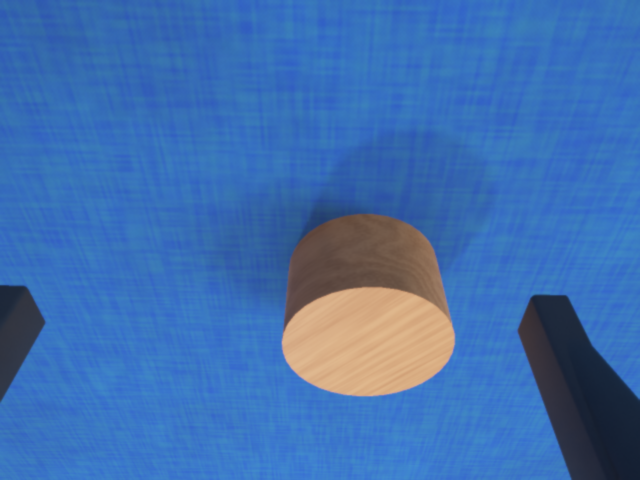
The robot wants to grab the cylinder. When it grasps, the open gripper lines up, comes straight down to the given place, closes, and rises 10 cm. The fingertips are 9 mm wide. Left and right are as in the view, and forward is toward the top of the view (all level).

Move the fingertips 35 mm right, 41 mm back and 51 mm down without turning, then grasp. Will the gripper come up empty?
No.
